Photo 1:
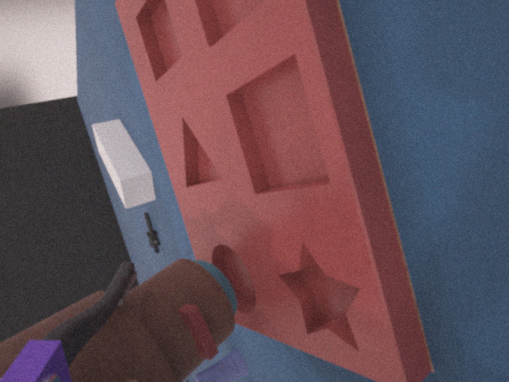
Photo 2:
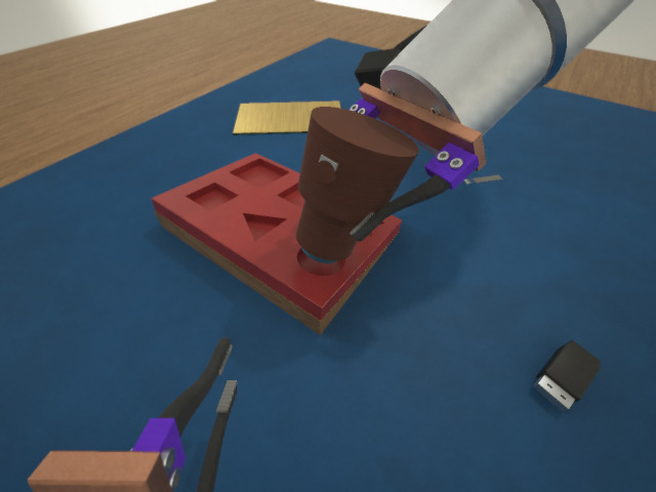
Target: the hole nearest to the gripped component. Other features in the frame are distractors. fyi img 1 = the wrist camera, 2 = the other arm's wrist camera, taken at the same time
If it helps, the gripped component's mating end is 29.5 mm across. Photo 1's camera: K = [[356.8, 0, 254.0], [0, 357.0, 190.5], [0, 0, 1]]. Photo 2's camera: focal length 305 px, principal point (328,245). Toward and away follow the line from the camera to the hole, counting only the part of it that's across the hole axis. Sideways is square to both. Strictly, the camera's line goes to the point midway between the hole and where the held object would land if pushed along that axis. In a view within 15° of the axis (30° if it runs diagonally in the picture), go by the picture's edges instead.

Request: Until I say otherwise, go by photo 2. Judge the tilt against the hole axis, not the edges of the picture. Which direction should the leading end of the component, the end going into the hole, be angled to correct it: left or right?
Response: right
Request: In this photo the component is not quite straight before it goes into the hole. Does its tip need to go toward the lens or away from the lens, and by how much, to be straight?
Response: Away from the lens, 4.4°
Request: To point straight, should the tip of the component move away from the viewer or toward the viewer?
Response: away
